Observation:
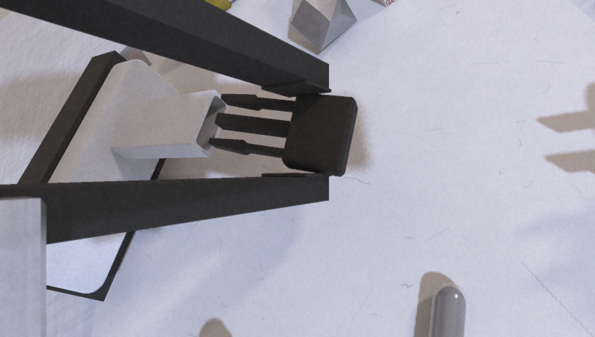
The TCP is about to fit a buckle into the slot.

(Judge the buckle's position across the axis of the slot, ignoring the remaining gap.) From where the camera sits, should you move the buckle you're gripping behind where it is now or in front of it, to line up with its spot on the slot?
Behind
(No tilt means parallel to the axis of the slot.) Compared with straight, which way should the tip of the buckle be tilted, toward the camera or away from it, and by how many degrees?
Away from the camera, 12.4°
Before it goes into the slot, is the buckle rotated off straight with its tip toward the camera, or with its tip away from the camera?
It's rotated with its tip toward the camera.
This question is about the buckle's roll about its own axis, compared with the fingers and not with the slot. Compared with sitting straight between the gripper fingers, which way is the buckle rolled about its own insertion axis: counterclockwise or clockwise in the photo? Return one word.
clockwise
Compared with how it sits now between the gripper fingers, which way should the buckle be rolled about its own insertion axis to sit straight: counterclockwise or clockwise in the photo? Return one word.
counterclockwise
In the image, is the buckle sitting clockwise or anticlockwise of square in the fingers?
clockwise
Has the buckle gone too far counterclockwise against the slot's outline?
Yes
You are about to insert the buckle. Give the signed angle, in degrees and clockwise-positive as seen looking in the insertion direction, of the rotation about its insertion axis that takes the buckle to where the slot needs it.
+11.7°
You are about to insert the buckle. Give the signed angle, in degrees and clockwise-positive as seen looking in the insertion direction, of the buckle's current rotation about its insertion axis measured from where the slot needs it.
-11.7°
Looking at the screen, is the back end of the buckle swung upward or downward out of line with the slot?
downward
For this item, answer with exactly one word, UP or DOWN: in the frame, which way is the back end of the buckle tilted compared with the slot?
DOWN
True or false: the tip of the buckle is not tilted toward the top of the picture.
False
